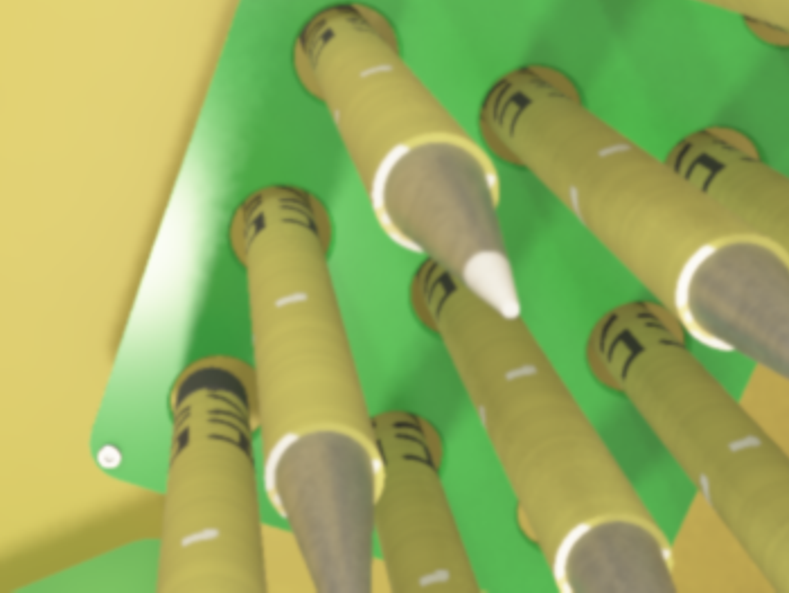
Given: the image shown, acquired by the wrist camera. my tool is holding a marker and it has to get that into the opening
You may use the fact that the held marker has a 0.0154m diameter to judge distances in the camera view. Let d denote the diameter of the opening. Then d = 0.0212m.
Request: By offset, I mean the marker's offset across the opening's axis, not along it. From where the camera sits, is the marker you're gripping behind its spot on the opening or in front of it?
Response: In front

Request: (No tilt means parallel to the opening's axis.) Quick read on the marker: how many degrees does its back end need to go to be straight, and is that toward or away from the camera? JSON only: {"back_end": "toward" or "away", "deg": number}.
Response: {"back_end": "away", "deg": 11}

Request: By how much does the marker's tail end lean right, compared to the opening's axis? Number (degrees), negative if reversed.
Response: 0
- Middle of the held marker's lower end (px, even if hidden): (211, 401)
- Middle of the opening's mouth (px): (219, 403)
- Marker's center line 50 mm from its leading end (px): (211, 506)
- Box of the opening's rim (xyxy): [171, 358, 268, 448]
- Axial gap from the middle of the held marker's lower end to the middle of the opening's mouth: 5 mm
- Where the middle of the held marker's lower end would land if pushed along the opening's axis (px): (211, 388)
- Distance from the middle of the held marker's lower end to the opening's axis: 4 mm
